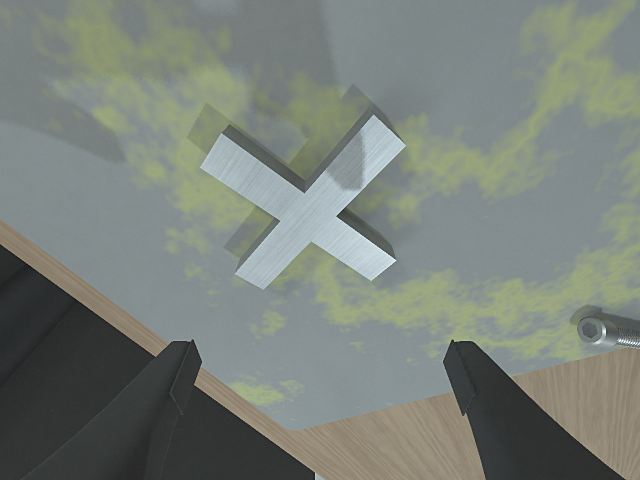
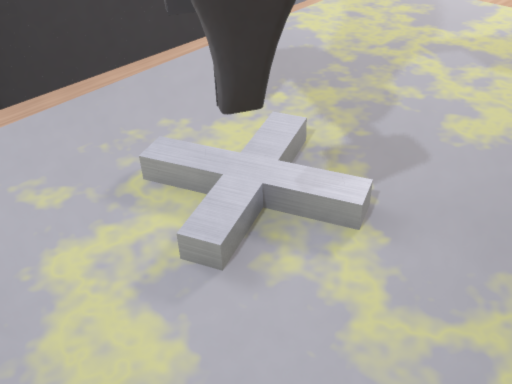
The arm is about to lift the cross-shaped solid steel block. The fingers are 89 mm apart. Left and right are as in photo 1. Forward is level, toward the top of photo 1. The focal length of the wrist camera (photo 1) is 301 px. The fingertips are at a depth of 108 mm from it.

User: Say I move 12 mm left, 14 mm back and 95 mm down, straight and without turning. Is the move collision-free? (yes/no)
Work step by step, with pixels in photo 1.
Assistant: Path of the gripper's tip: [322, 350] to [302, 234]
Height above the table: 76 mm to -20 mm
After 64 mm, a finger hits the cross-shaped solid steel block at [390, 255].
Answer: no
